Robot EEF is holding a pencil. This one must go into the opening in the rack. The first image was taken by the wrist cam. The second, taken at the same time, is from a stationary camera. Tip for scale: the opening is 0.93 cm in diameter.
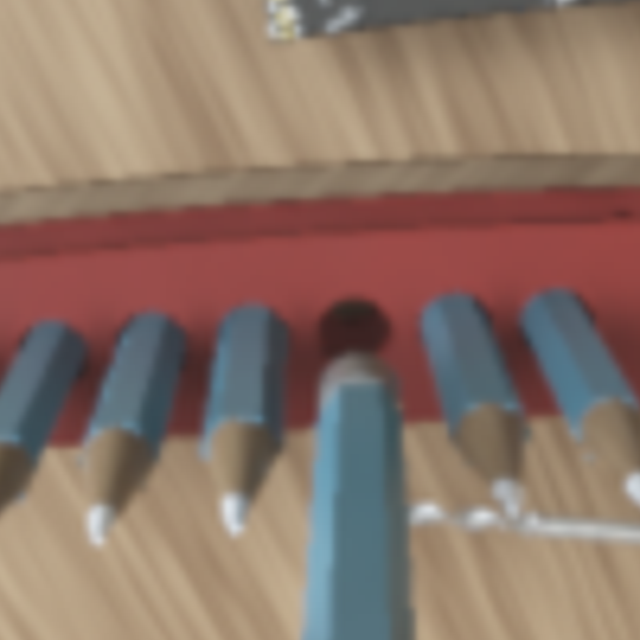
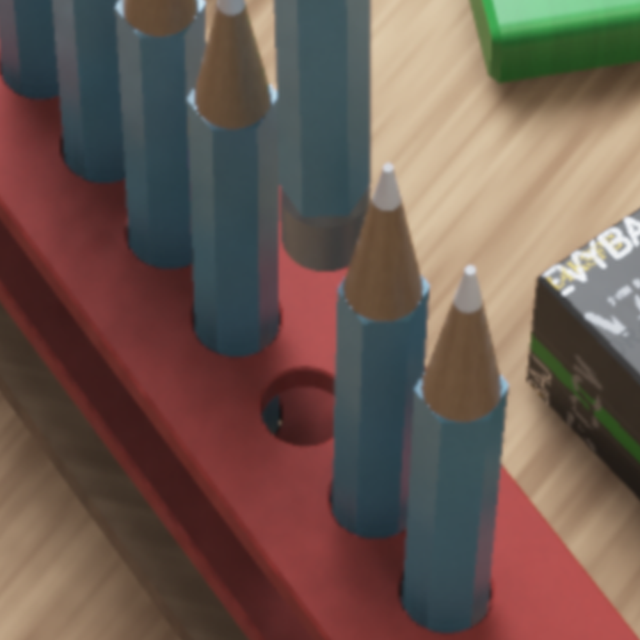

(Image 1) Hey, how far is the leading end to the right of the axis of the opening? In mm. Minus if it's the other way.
0.0

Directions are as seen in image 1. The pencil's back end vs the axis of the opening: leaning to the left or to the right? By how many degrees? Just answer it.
left, 2°

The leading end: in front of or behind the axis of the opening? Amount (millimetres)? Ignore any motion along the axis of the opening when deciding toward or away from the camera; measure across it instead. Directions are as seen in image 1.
in front, 2.4 mm

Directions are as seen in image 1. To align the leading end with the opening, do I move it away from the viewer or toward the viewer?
away
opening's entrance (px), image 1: (354, 332)
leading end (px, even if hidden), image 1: (360, 388)
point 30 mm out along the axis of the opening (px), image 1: (363, 414)
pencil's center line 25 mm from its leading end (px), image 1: (360, 475)
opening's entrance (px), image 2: (305, 406)
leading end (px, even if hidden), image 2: (326, 241)
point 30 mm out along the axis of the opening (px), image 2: (306, 243)
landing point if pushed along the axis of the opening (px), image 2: (323, 394)
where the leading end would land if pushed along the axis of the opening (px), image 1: (352, 315)

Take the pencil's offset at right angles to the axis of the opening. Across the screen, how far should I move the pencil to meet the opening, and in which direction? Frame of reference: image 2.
1.9 mm to the left

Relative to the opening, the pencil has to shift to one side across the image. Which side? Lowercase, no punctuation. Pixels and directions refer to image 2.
left
